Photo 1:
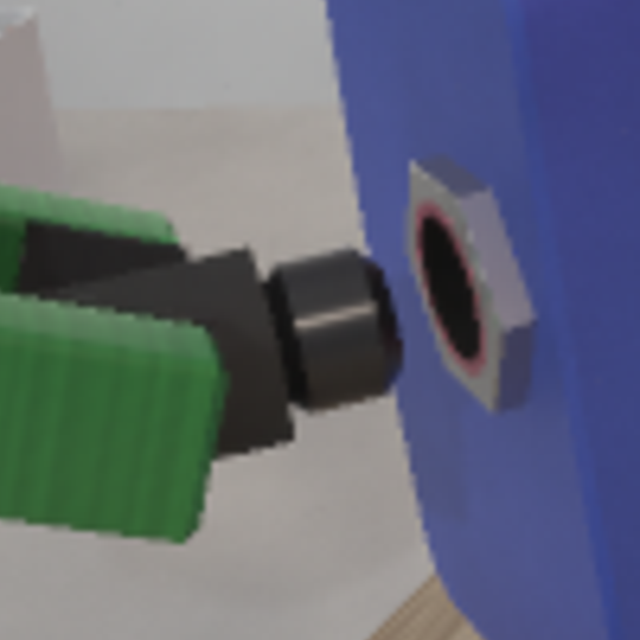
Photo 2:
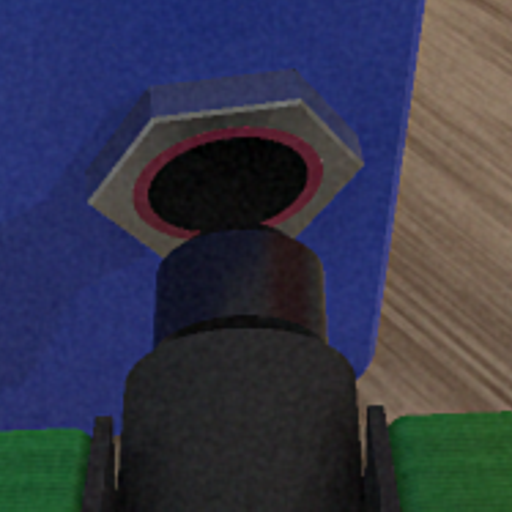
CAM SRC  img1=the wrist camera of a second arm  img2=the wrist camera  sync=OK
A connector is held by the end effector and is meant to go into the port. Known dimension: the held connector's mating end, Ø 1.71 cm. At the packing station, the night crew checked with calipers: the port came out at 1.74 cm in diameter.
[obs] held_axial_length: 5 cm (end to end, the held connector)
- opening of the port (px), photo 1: [449, 288]
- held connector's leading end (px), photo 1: [389, 316]
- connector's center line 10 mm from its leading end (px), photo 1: [304, 336]
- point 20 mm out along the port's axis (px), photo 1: [285, 338]
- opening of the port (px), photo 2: [228, 186]
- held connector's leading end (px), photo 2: [240, 254]
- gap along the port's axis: 7.7 mm
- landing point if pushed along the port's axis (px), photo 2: [230, 191]
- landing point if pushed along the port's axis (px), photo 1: [451, 297]
